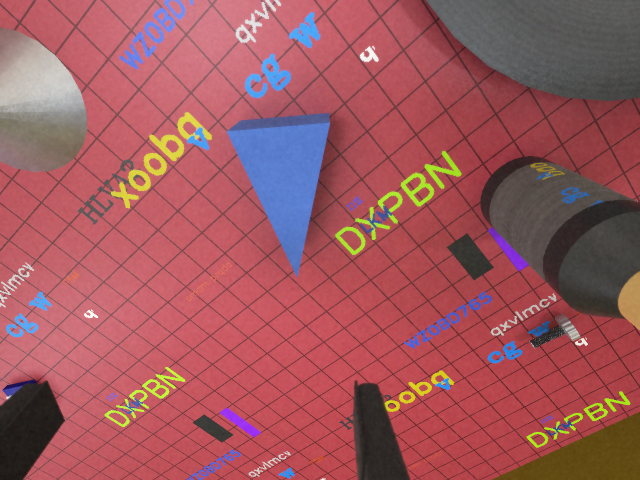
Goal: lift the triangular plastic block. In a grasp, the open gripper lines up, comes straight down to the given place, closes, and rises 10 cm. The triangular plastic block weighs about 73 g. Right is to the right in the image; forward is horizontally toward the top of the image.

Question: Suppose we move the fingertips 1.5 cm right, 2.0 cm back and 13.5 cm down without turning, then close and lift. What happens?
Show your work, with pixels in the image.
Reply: Open fingertips: (223, 249) and (360, 248)
Their height above the table: 1.7 cm
Way in: clear.
The fingers overlap it by 1.9 cm from their tips.
Width at the pads: 0.9 cm
Once gripped, the pads press on it about 15° from head-on.
Weight: about 73 g
Center of mass: (288, 174), 4.8 cm horizontally from the middle of where it's gripped
The pads can hold that.
Answer: It's held firmly, and lifts cleanly.

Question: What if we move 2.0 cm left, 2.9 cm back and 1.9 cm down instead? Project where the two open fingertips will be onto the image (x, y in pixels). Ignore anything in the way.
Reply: (58, 414) and (292, 414)
